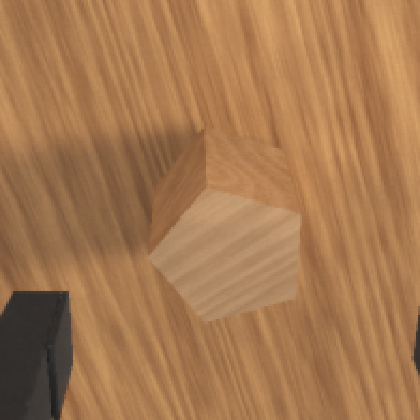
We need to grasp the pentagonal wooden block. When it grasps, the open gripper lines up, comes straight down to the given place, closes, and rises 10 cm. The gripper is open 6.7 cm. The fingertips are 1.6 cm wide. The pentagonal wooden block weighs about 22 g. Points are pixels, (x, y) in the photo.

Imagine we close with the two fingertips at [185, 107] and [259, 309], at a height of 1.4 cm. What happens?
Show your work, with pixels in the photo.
Way in: clear.
The fingers overlap it by 2.1 cm from their tips.
Width at the pads: 3.6 cm
Once gripped, the pads press on it head-on.
Weight: about 22 g
Center of mass: [227, 218], 0.1 cm horizontally from the middle of where it's gripped
The pads can hold that.
Answer: It's held firmly, and lifts cleanly.
